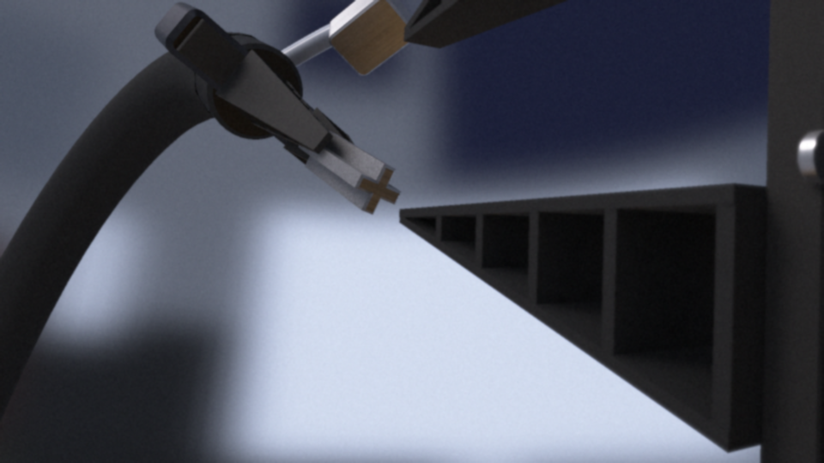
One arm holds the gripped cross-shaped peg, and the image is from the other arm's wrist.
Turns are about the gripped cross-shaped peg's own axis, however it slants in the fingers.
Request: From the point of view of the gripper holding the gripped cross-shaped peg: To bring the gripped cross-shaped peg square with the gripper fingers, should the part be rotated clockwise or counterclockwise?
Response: counterclockwise

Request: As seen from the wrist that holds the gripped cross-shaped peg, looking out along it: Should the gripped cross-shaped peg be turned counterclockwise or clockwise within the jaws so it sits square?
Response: counterclockwise

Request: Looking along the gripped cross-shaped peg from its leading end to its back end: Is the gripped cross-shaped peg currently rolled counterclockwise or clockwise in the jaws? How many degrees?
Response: counterclockwise, 14°

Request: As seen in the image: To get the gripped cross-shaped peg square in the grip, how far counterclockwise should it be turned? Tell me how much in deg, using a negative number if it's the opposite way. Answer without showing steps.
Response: -14
